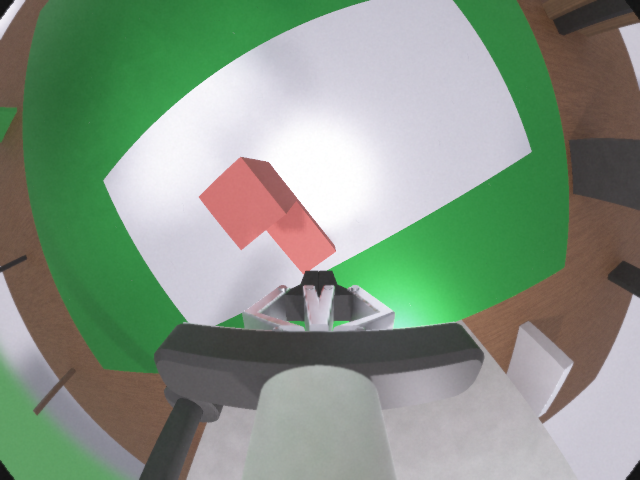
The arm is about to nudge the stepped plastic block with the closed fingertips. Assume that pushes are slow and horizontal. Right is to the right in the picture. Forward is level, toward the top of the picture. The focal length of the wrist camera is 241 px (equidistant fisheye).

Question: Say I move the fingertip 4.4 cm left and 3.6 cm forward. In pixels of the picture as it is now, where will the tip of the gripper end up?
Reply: (251, 230)

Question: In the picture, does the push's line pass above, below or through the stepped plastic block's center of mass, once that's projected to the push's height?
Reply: Below it

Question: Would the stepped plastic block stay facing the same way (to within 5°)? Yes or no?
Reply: No

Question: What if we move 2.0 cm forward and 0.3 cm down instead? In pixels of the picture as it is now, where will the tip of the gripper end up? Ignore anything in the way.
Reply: (318, 253)

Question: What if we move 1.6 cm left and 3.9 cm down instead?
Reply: (300, 261)

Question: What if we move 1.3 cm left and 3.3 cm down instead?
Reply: (303, 264)

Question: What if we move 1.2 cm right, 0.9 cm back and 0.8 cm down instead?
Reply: (335, 288)
